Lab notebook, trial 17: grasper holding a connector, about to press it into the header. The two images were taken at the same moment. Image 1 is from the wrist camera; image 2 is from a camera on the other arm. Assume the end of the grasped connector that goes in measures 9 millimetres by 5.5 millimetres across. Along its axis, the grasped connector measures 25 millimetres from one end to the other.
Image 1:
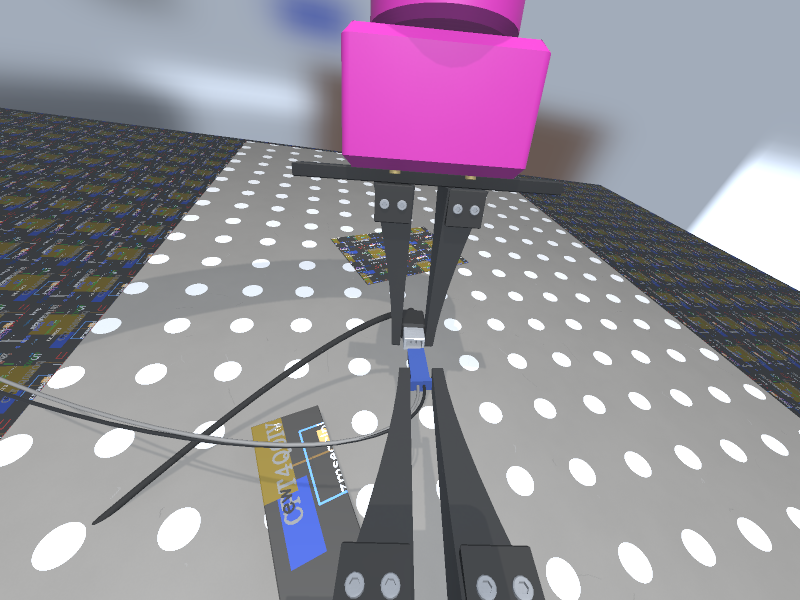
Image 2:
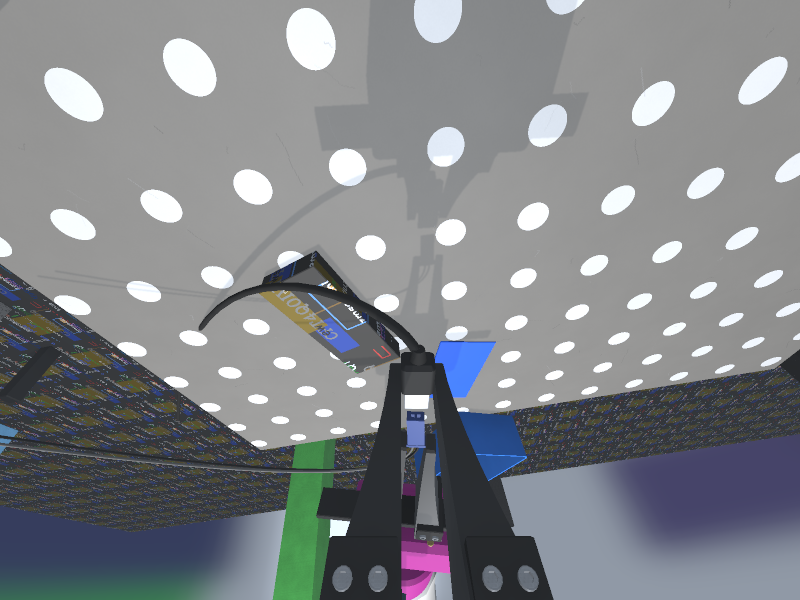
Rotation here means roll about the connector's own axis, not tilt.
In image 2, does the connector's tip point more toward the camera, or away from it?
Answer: toward
